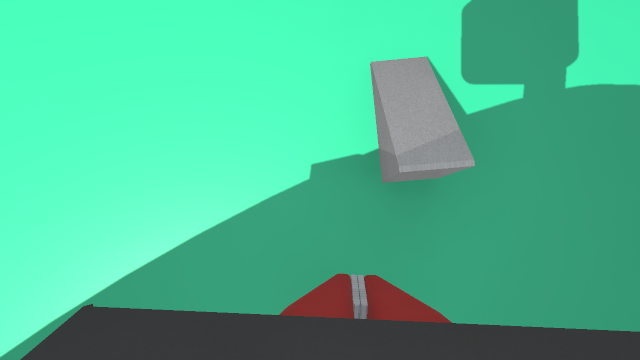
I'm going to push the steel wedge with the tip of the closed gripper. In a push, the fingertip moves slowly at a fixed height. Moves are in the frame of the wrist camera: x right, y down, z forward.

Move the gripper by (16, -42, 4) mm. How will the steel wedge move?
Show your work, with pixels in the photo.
The push goes from (356, 284) to (398, 168).
In the photo, it goes mostly up.
The center of mass is at (412, 130). Projected to the push's height, it's at (417, 125).
The push's line passes through the center of mass.
Pushing up, through the center of mass, slides it with almost no turn.
Answer: It slides along with almost no turn.
